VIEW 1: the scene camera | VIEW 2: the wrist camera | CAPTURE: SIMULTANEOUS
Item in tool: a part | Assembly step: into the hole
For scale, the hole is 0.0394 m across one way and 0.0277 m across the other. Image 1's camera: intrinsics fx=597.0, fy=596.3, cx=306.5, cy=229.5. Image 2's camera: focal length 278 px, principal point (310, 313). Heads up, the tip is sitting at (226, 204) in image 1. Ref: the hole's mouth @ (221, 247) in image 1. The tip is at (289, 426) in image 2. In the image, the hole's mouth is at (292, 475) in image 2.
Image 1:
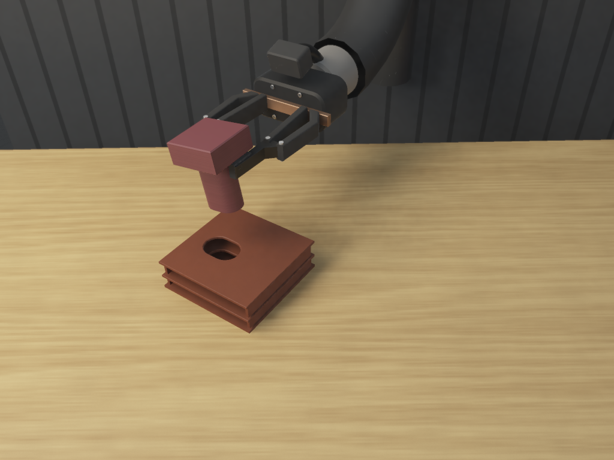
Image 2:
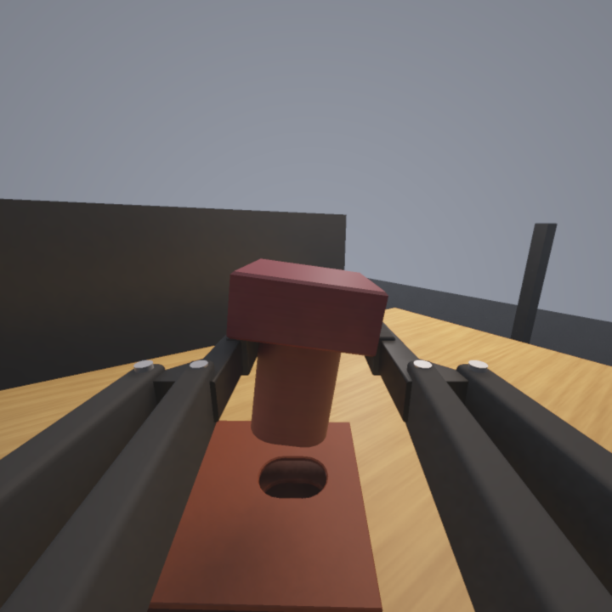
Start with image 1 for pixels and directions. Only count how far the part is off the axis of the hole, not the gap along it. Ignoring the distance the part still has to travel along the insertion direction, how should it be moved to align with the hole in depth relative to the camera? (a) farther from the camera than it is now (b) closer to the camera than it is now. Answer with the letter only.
b

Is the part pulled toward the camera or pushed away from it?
pushed

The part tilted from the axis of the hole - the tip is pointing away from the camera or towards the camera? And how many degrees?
towards, 5.3°

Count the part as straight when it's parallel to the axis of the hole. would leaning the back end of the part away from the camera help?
no

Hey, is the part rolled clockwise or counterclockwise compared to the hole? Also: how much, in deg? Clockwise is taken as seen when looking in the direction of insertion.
counterclockwise, 1.1°

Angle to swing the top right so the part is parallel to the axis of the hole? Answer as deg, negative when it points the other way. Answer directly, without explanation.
5.9

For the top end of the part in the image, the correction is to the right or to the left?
right
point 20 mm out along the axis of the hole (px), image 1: (219, 232)
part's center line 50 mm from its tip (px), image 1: (214, 158)
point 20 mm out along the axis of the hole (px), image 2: (292, 446)
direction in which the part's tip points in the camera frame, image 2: [-0.14, 0.95, 0.27]
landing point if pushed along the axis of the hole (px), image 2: (291, 498)
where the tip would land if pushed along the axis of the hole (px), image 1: (231, 239)

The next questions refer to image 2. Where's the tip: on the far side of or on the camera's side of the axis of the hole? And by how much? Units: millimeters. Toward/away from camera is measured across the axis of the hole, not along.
camera's side, 14.3 mm

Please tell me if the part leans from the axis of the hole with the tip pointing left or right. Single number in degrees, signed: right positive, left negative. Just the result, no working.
-7.9

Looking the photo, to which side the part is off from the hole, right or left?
Left

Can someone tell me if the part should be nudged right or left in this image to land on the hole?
It should be nudged right.
